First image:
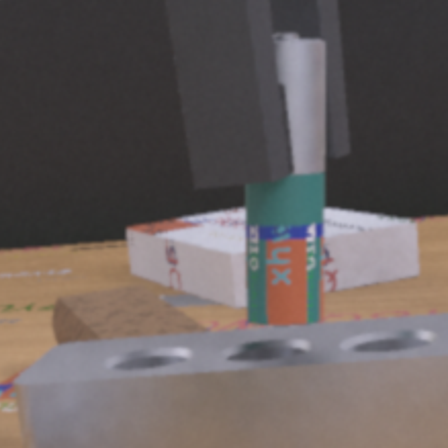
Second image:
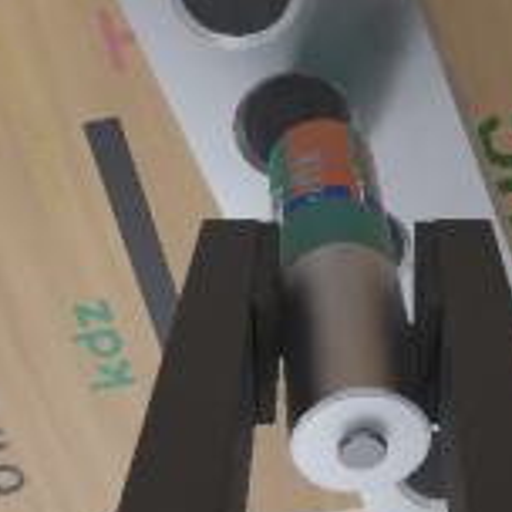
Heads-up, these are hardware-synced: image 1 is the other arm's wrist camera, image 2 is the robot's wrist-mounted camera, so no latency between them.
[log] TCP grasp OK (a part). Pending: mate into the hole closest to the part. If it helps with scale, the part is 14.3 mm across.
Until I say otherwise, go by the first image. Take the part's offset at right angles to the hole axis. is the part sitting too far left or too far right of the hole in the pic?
too far right
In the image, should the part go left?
Yes
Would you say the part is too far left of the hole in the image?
No
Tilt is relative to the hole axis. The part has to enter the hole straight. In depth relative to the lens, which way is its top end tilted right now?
Away from the lens
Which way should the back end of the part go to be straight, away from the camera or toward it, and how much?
Toward the camera, 2 degrees.
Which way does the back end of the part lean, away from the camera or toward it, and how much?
Away from the camera, 2 degrees.
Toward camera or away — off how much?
2 mm away from the camera.
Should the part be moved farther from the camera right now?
No
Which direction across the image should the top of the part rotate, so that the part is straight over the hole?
Left
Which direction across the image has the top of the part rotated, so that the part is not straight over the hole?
Right
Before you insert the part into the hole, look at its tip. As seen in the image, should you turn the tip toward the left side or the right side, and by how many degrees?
The right side, 5 degrees
